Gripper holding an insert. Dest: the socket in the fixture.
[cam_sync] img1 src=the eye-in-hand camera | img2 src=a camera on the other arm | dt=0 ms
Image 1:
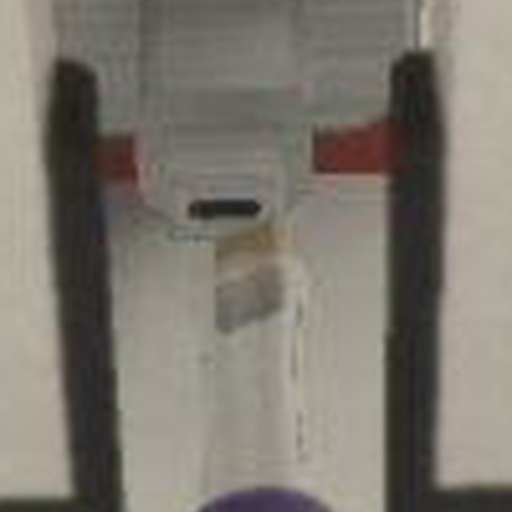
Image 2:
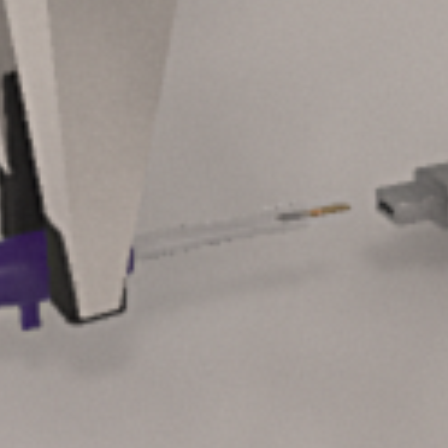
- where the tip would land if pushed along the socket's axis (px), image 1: (245, 173)
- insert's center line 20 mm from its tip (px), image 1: (251, 395)
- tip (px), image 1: (247, 234)
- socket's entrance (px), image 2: (385, 207)

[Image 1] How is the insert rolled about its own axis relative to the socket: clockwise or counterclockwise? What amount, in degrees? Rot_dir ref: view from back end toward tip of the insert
20° counterclockwise

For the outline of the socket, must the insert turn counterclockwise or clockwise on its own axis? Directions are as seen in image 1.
clockwise

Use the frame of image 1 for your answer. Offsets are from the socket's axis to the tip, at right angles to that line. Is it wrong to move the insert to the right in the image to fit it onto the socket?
Yes

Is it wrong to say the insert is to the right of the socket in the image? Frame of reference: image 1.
No
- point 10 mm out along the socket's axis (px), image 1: (226, 282)

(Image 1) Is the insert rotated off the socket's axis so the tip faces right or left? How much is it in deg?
0°
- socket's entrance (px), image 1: (225, 210)

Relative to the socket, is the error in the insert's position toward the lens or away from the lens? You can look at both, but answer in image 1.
Toward the lens
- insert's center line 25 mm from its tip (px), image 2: (197, 235)
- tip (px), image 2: (343, 206)
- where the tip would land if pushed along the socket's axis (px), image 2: (391, 197)

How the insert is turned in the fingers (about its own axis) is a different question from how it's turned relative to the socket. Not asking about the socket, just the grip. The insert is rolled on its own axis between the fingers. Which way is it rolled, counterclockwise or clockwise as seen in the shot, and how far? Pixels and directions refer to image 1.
Counterclockwise, 20°

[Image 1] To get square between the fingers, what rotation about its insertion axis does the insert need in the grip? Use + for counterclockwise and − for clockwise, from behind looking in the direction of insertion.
-20°
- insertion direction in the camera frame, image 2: [0.84, -0.09, 0.54]

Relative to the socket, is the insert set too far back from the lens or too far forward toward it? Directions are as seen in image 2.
Too far forward toward the lens, 2 mm.

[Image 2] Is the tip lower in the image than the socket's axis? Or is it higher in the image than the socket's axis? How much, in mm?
1 mm higher

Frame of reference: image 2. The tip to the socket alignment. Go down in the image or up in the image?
down
